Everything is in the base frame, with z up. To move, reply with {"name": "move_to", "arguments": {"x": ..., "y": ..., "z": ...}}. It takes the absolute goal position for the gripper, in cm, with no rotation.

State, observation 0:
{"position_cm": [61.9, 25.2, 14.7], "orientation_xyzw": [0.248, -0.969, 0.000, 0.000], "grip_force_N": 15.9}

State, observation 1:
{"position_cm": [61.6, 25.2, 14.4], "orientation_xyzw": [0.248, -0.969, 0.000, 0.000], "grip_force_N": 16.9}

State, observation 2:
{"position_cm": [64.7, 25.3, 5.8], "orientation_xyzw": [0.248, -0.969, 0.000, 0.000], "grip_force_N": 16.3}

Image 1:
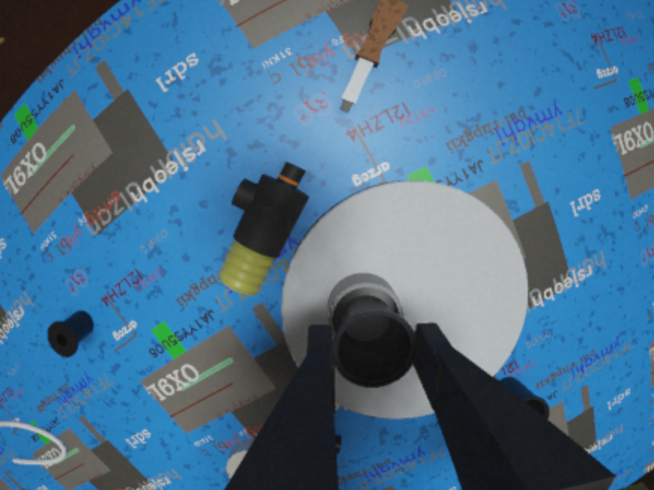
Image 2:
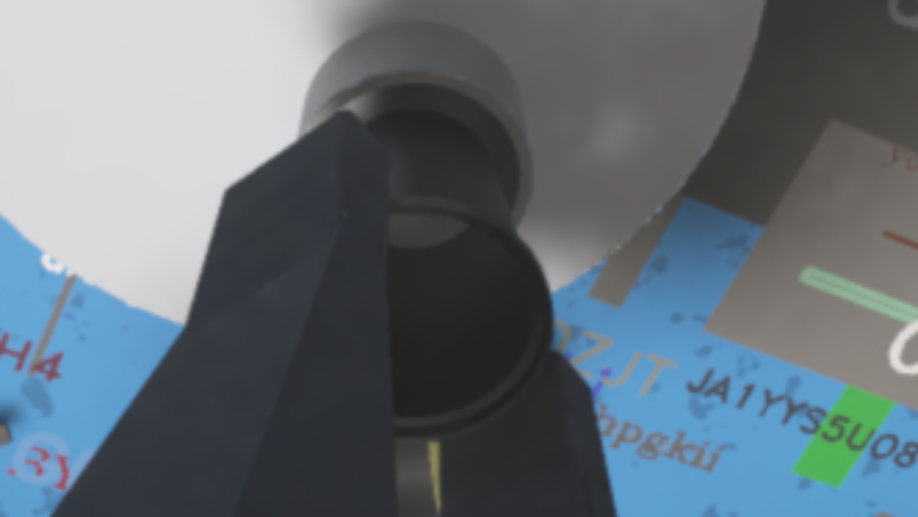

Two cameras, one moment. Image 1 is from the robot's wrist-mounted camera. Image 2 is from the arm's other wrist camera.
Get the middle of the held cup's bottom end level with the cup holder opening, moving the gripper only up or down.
{"name": "move_to", "arguments": {"x": 64.7, "y": 25.3, "z": 5.8}}
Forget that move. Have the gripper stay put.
{"name": "move_to", "arguments": {"x": 64.7, "y": 25.3, "z": 5.8}}
